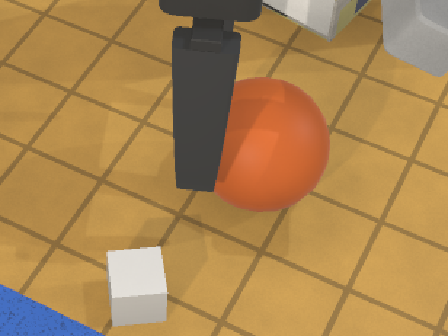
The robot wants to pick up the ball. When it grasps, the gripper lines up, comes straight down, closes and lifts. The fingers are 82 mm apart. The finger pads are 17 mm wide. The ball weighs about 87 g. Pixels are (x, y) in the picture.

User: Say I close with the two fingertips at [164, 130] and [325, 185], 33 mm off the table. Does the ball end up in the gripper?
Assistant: Yes.
